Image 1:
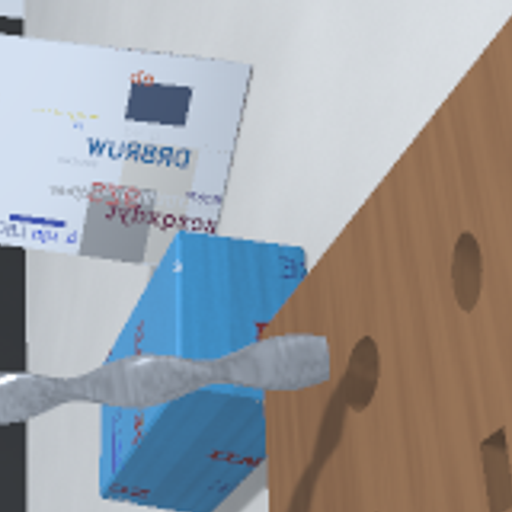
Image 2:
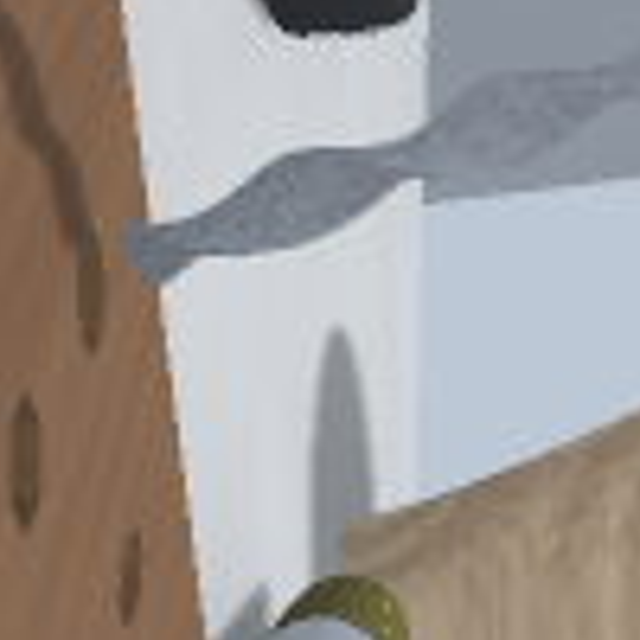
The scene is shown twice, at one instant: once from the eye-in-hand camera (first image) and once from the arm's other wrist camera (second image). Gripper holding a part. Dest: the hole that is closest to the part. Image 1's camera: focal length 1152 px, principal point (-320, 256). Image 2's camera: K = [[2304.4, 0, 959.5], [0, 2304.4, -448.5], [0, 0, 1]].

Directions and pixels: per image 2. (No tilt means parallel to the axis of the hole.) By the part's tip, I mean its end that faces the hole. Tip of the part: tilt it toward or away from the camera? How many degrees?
Toward, 18°
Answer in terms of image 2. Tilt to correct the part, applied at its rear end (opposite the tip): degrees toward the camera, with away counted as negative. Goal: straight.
-18°
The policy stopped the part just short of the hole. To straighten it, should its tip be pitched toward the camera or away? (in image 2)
Its tip should be pitched toward the camera.
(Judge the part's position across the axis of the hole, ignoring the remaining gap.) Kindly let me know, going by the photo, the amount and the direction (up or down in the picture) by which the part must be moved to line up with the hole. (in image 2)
Down, 1.8 mm
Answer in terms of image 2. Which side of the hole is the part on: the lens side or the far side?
the far side
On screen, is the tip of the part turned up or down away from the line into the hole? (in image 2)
down
